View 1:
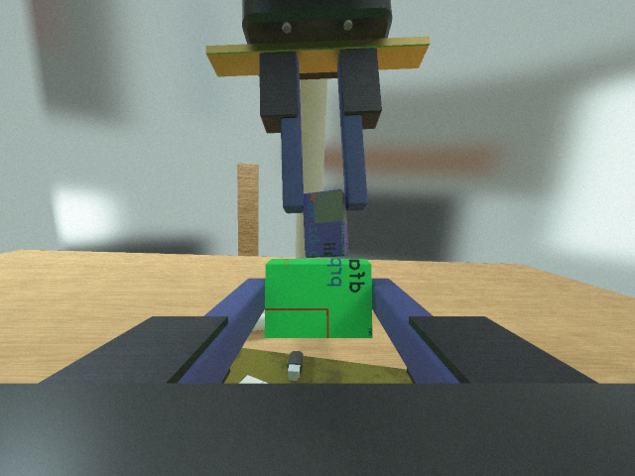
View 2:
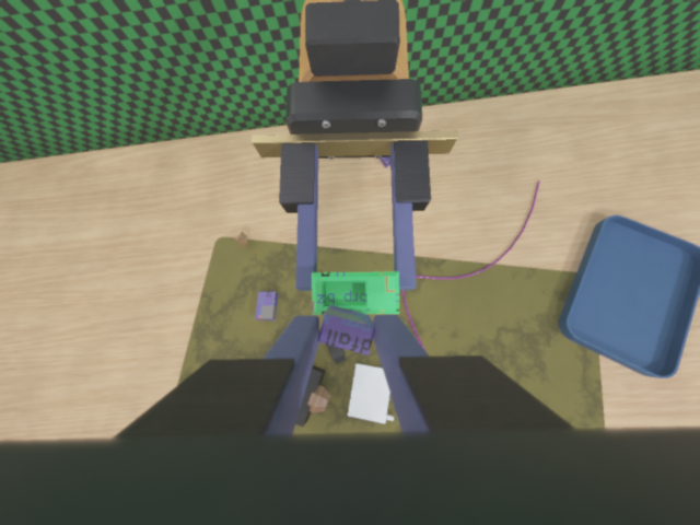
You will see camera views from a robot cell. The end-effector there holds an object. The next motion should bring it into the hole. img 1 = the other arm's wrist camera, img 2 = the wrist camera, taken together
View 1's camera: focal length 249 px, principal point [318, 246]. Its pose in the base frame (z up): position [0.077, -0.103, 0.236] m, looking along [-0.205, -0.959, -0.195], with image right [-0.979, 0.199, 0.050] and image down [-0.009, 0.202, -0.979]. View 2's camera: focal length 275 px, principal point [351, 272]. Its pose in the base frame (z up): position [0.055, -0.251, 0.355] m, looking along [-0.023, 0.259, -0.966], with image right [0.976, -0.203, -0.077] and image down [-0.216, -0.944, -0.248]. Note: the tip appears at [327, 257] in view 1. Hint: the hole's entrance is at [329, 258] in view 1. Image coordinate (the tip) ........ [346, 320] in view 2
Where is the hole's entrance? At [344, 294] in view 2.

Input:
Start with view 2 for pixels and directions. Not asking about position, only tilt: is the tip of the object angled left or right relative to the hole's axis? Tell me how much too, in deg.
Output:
Left, 3°

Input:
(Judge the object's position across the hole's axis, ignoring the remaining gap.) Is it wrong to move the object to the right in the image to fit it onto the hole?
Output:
Yes

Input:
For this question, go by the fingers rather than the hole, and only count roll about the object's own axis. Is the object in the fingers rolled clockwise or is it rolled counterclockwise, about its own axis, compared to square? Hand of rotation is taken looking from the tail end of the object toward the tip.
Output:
Clockwise

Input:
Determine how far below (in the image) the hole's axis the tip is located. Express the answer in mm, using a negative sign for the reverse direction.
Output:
14.1

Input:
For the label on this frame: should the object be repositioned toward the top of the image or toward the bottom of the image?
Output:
Top

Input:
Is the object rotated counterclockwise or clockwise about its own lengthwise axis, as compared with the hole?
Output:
Clockwise

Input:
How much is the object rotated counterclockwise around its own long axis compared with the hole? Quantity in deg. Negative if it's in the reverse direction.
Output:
-16

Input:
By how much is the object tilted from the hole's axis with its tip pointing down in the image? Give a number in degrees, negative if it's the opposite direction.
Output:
0
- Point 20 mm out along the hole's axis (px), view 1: [329, 219]
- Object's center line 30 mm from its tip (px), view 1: [324, 204]
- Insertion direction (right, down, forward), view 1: [0.00, 1.00, -0.05]
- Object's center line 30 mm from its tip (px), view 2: [346, 331]
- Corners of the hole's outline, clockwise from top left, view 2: [324, 282], [365, 282], [365, 305], [324, 306]
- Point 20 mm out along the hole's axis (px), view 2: [342, 297]
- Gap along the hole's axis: 1.0 mm
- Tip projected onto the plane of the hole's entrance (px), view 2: [346, 319]
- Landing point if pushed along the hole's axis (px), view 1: [327, 258]

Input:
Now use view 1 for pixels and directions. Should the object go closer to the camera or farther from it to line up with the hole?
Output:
Closer
